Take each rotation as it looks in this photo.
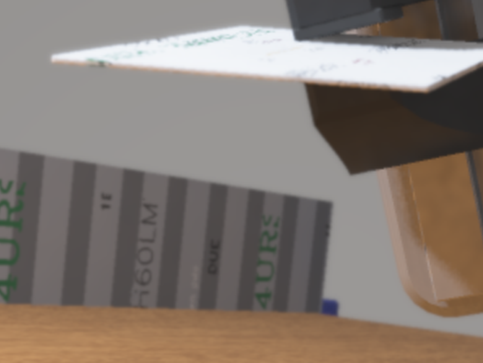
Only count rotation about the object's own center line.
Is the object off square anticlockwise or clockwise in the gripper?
clockwise

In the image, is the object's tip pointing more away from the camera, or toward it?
toward
